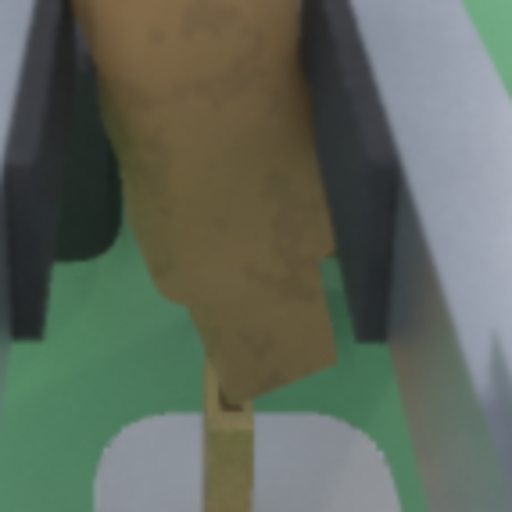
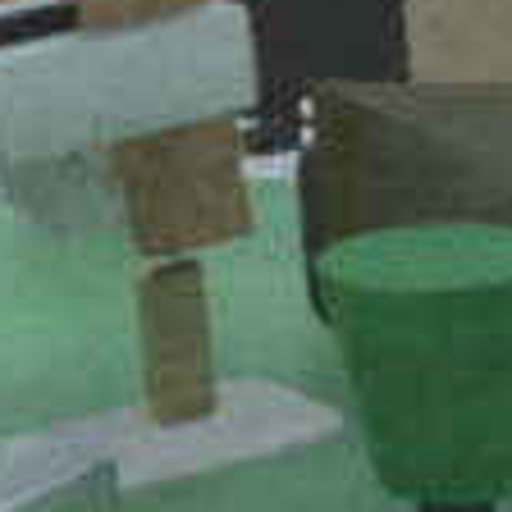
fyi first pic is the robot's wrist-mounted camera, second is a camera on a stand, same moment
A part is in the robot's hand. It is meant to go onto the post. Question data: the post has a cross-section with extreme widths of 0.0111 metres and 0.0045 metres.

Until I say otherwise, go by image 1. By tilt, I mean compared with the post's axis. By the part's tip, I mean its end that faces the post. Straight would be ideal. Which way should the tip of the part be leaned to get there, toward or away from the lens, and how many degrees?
Toward the lens, 2°
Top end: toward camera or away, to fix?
away
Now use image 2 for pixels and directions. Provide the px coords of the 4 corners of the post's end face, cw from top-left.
(141, 267), (186, 256), (193, 258), (148, 269)
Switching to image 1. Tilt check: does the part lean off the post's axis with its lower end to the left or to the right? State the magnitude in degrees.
Right, 12°
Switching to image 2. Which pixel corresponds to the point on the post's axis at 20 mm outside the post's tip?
(155, 150)
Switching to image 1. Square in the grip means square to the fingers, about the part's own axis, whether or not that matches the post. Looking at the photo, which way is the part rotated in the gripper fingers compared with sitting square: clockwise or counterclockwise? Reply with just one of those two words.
counterclockwise
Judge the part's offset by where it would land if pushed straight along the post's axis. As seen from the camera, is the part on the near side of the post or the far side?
far
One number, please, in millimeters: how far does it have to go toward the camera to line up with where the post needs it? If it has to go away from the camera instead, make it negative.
+4.7 mm
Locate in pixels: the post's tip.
(228, 375)
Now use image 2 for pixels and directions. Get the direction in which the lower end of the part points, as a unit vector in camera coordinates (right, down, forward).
[0.21, 0.98, 0.02]
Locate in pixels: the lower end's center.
(196, 245)
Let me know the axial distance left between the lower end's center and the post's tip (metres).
0.0026 m
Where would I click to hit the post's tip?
(167, 262)
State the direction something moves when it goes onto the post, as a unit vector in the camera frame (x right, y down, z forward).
[0.12, 0.97, 0.20]
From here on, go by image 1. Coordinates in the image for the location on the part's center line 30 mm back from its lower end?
(198, 79)
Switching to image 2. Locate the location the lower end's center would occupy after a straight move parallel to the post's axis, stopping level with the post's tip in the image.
(198, 260)
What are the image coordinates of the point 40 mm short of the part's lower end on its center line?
(147, 18)
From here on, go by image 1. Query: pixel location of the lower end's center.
(253, 320)
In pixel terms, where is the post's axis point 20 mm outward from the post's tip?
(230, 209)
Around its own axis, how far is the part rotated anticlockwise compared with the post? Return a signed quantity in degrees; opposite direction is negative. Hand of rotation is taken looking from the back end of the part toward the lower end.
+16
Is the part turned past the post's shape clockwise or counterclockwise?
counterclockwise
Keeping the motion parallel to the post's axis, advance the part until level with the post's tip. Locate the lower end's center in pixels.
(252, 341)
